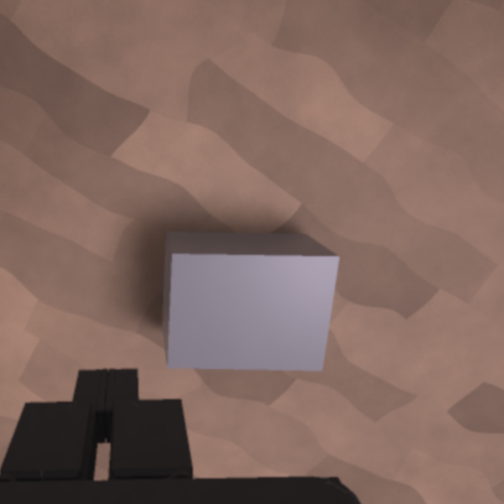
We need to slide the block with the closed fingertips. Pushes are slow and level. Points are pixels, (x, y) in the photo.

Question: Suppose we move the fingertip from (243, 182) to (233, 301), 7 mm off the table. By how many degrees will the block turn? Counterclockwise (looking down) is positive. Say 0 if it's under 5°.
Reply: 0
